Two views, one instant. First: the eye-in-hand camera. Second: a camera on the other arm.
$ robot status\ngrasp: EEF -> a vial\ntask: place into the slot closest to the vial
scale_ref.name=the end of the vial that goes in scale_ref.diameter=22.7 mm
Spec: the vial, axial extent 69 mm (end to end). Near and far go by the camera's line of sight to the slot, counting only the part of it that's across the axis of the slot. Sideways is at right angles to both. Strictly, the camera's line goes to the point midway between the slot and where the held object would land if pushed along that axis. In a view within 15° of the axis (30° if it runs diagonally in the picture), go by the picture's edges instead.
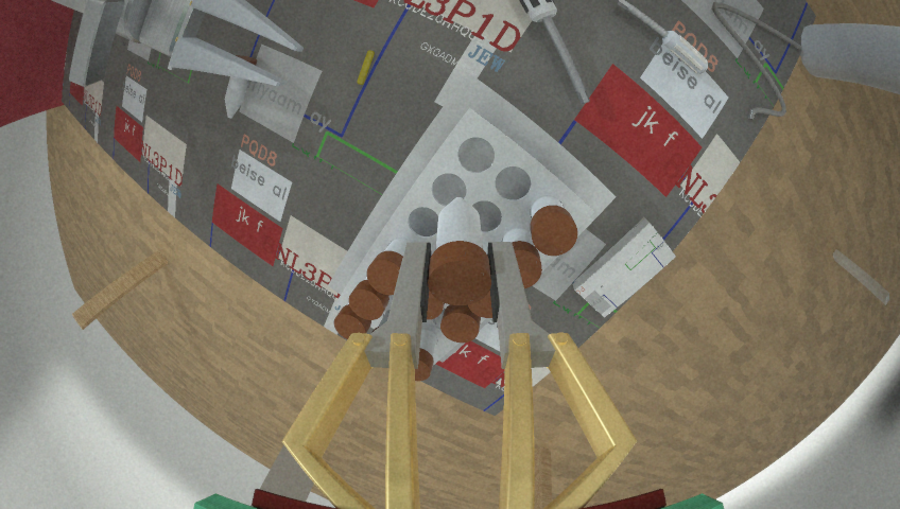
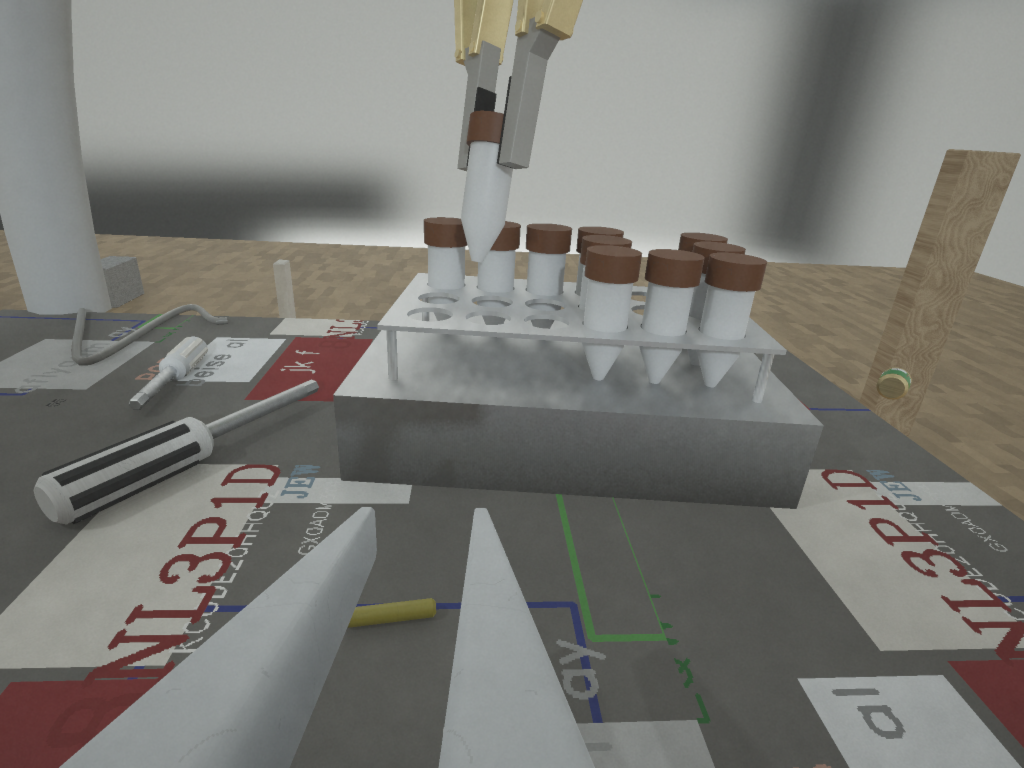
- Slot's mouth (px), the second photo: (488, 317)
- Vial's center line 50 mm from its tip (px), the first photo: (459, 255)
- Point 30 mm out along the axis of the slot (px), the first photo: (440, 204)
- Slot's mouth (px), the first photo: (448, 190)

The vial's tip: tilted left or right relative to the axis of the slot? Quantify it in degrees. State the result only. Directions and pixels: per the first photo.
Left, 13 degrees
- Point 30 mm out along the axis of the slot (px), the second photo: (490, 260)

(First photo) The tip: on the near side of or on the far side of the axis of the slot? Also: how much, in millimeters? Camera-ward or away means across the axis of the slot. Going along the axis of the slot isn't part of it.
Near side, 6.1 mm

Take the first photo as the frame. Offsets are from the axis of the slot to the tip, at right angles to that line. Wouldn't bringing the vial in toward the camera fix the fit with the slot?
No
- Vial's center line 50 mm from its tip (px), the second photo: (491, 161)
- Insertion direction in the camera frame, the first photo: [0.16, -0.45, 0.88]
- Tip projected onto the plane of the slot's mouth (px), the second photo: (475, 312)
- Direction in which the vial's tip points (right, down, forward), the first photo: [0.02, -0.64, 0.76]
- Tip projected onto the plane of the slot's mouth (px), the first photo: (464, 188)

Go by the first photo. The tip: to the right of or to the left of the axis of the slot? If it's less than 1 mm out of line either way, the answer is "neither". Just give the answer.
Right

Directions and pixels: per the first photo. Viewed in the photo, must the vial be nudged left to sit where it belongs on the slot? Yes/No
Yes
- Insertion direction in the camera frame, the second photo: [-0.05, 0.91, 0.42]

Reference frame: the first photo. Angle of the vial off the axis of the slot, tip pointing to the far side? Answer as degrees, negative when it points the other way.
-8

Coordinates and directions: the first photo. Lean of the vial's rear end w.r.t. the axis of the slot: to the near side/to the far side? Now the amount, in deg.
Far side, 8 degrees
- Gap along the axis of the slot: 27.4 mm
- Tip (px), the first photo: (458, 201)
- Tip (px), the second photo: (476, 261)
